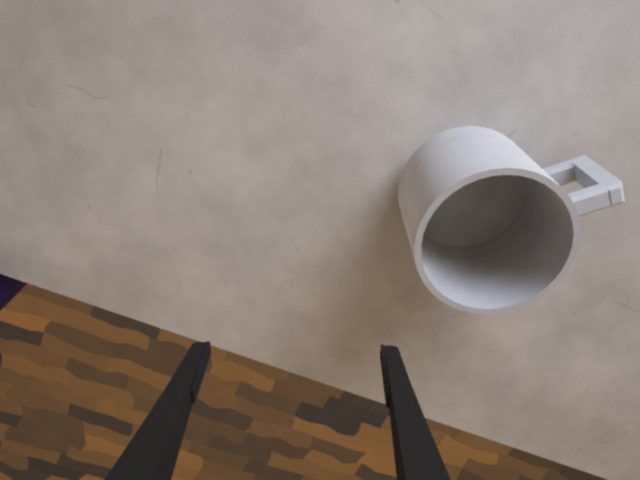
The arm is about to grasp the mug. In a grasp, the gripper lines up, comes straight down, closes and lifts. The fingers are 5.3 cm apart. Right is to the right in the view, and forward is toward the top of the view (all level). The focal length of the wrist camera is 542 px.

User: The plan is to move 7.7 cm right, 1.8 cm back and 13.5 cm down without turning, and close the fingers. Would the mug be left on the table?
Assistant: No.
